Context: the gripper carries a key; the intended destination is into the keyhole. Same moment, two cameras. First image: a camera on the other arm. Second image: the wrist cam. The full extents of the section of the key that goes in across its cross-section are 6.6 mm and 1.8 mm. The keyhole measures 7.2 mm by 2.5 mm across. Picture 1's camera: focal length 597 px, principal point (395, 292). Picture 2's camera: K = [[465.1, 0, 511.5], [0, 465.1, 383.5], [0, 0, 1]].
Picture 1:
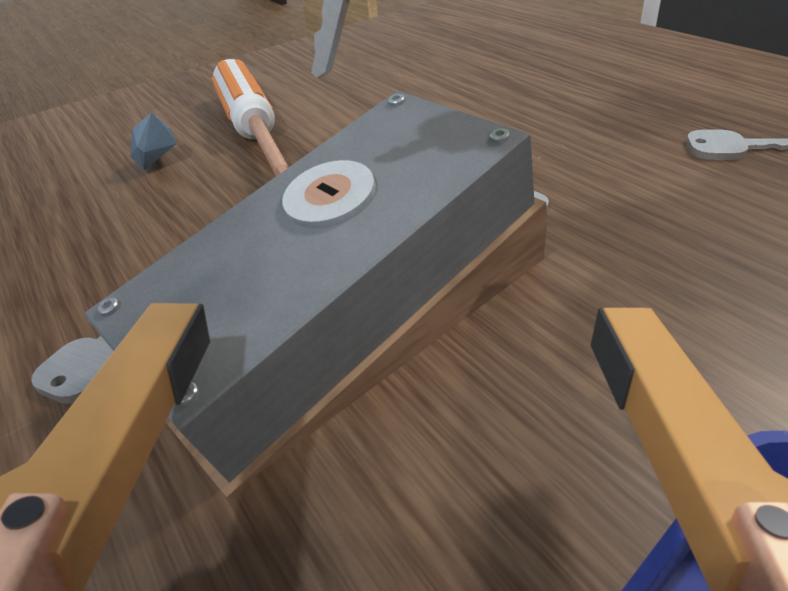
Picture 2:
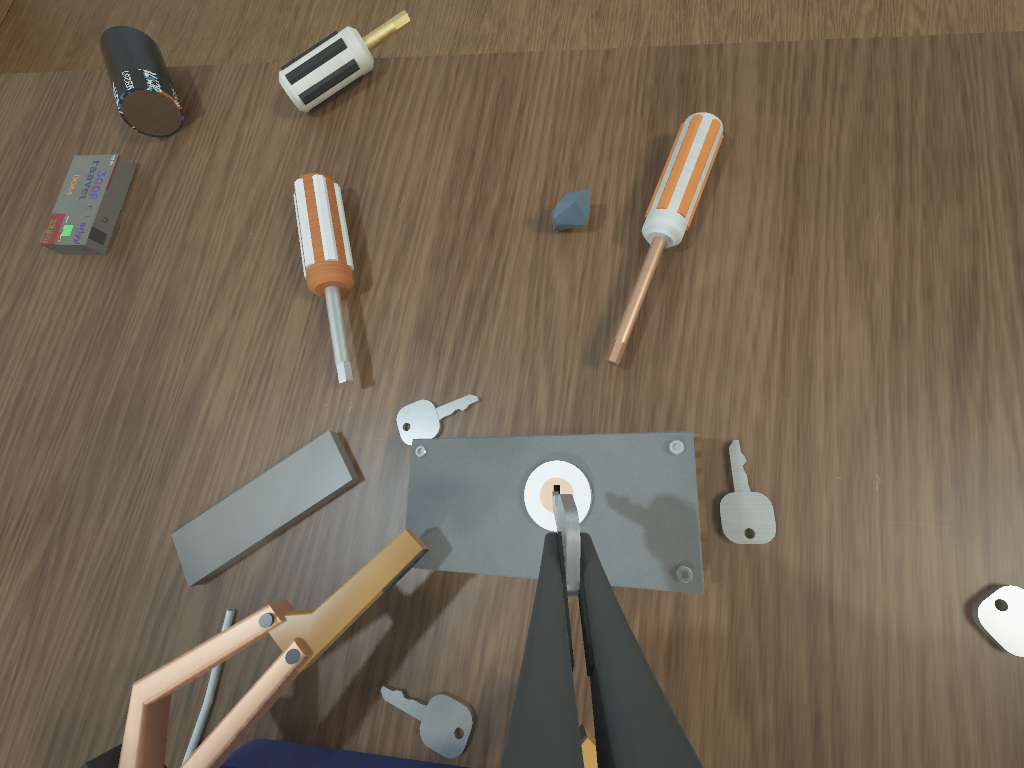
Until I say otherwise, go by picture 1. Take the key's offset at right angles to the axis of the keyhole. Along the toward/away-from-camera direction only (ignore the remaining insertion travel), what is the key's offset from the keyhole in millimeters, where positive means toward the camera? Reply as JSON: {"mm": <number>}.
{"mm": -3}
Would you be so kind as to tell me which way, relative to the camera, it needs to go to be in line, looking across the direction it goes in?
Toward the camera
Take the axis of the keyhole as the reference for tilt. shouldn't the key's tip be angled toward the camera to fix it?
yes
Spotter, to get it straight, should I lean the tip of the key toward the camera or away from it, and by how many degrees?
Toward the camera, 9.7°
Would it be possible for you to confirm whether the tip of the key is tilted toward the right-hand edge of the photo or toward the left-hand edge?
It is tilted toward the left-hand edge.
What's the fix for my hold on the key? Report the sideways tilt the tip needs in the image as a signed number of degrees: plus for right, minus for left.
28.8°
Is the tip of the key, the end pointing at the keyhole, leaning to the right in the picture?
No
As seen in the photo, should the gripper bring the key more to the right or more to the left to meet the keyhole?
It should bring it more to the left.
